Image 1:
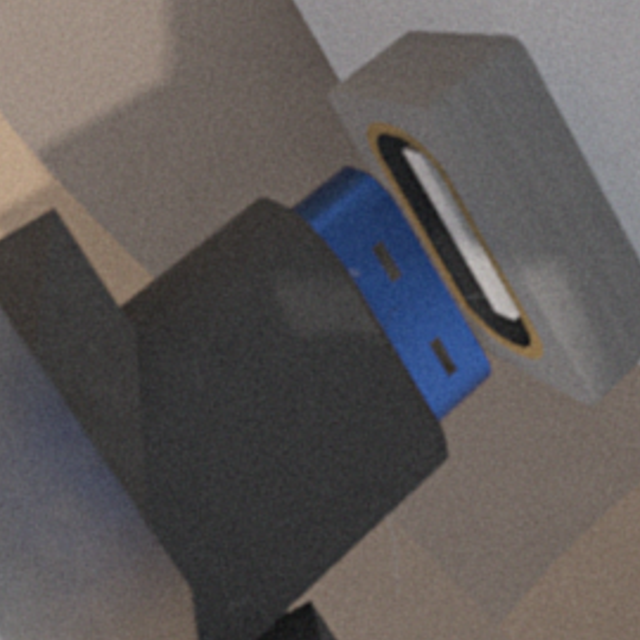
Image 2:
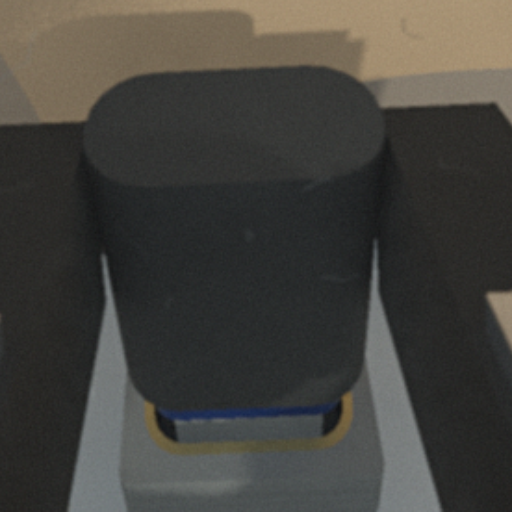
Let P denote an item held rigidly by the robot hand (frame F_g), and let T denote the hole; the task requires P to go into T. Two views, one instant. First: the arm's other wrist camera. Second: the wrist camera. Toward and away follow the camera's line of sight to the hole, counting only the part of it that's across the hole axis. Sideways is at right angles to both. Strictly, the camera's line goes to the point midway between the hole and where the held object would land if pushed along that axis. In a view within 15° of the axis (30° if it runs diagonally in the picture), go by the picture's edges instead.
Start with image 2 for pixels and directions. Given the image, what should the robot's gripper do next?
It's lined up and straight, so guide it straight in.
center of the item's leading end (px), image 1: (417, 270)
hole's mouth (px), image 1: (452, 240)
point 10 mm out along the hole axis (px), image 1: (368, 312)
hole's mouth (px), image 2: (248, 400)
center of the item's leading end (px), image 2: (246, 381)
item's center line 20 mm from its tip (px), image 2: (241, 280)
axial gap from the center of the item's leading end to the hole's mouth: 4.2 mm
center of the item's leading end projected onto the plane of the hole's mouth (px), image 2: (247, 399)
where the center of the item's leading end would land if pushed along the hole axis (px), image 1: (451, 240)
